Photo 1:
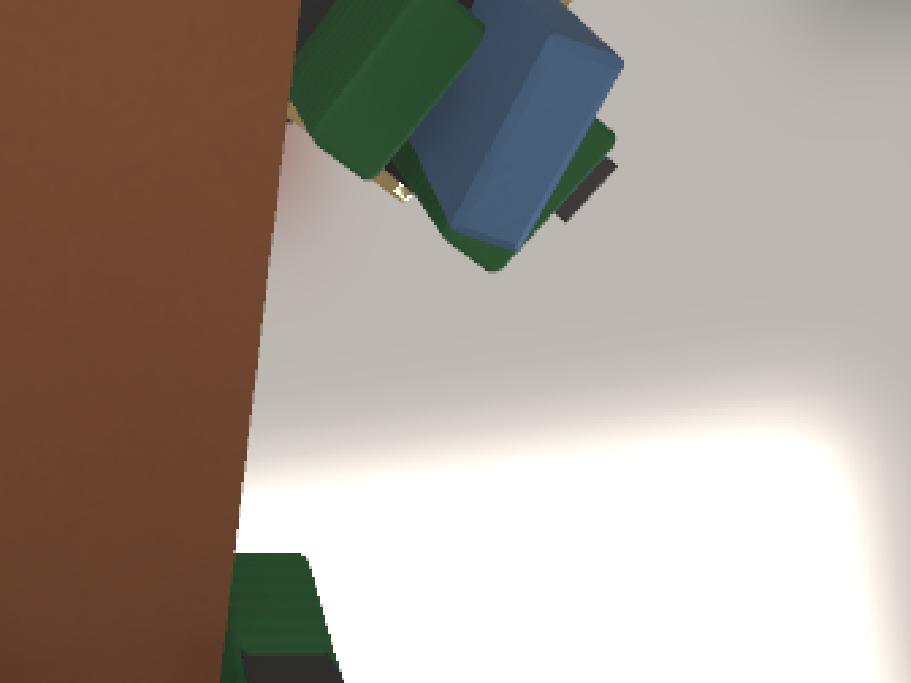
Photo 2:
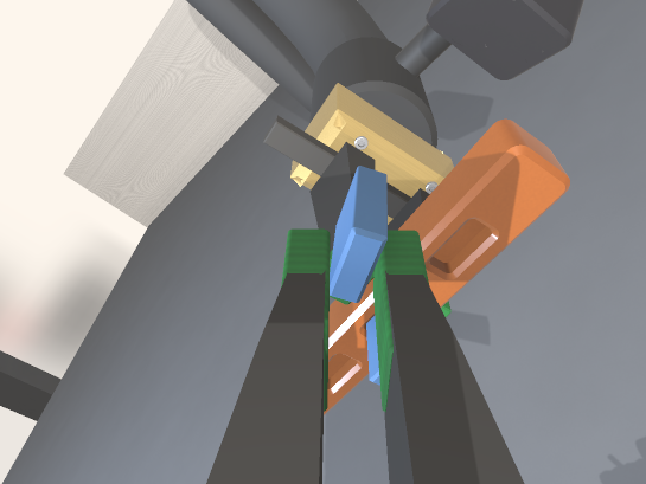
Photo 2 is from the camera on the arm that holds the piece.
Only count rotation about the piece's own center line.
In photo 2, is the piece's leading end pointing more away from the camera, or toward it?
away
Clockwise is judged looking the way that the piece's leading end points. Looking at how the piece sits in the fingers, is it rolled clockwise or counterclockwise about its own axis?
clockwise
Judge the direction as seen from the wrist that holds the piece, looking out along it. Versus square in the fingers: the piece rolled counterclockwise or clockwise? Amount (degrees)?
clockwise, 16.4°
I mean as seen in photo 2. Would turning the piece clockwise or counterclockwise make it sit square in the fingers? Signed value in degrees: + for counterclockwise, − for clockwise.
16.4
